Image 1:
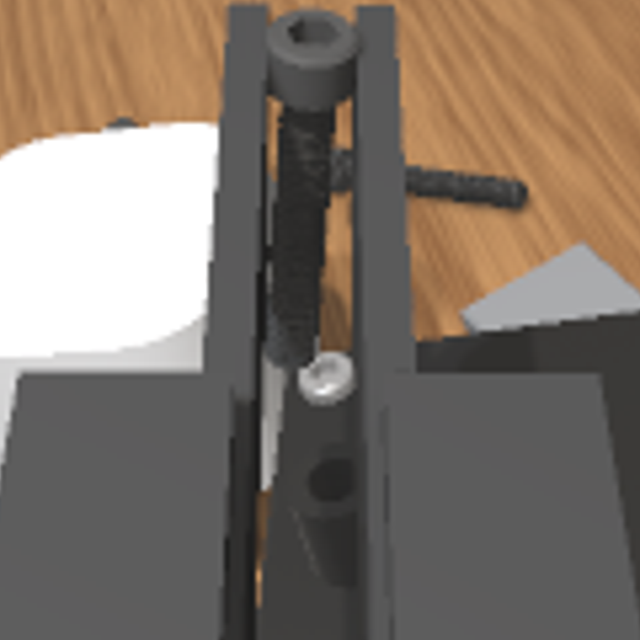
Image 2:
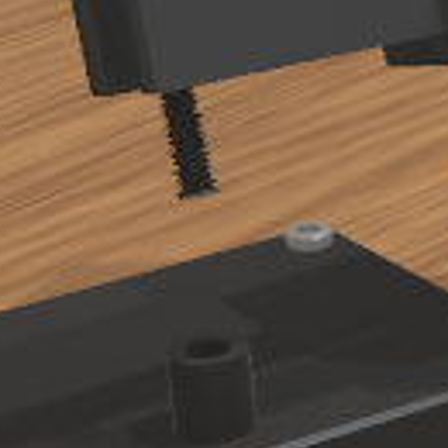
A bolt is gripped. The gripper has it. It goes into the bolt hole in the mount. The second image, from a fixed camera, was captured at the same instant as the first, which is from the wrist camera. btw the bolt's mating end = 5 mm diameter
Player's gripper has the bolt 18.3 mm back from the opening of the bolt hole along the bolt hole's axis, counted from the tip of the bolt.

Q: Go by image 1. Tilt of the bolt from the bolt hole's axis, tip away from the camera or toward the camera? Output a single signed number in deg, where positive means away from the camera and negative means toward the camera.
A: 8
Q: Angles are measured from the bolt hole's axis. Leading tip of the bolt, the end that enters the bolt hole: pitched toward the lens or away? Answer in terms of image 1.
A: Away
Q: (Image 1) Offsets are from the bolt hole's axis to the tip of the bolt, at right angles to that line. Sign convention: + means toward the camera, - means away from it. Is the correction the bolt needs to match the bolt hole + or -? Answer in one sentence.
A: The correction is -.
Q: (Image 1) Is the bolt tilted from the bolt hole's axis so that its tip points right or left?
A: Left
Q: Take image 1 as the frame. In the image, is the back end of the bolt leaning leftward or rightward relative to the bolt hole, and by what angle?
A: Rightward, 16°
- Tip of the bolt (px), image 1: [290, 352]
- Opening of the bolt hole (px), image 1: [333, 479]
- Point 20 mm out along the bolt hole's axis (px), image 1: [281, 329]
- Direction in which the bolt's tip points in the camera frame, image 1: [-0.06, 0.84, 0.55]
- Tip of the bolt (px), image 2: [198, 195]
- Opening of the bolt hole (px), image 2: [207, 348]
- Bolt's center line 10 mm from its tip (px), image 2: [179, 107]
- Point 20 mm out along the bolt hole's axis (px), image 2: [188, 185]
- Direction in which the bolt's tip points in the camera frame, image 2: [0.17, 0.97, 0.19]
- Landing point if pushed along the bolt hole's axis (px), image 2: [215, 344]
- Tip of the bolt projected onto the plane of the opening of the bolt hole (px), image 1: [338, 489]
